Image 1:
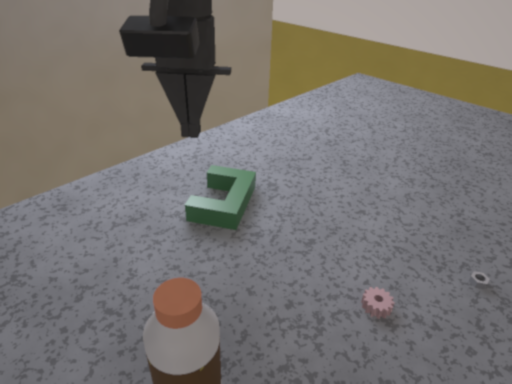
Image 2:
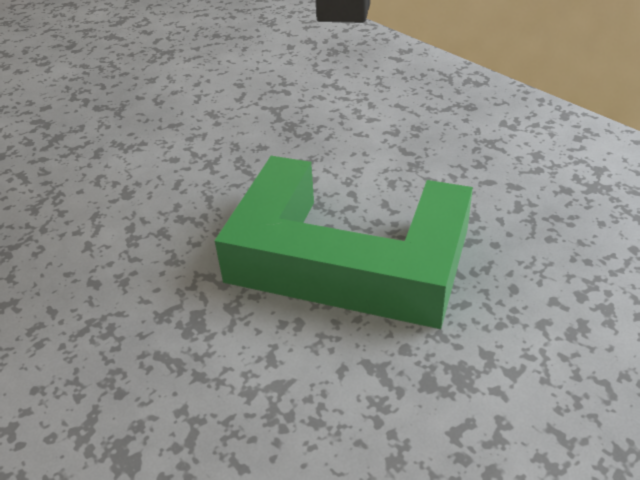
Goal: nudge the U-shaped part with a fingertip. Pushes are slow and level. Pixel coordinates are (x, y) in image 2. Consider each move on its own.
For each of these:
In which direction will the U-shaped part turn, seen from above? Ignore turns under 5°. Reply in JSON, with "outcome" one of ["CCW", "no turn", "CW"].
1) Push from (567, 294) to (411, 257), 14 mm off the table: {"outcome": "no turn"}
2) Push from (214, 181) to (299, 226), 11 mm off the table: {"outcome": "no turn"}
